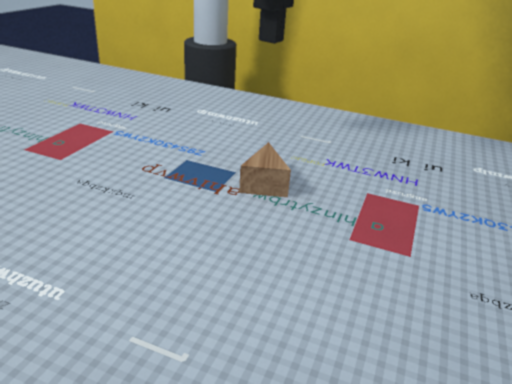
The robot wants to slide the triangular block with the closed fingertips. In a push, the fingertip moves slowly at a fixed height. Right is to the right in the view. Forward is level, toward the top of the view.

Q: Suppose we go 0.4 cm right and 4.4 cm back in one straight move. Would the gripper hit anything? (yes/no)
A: no
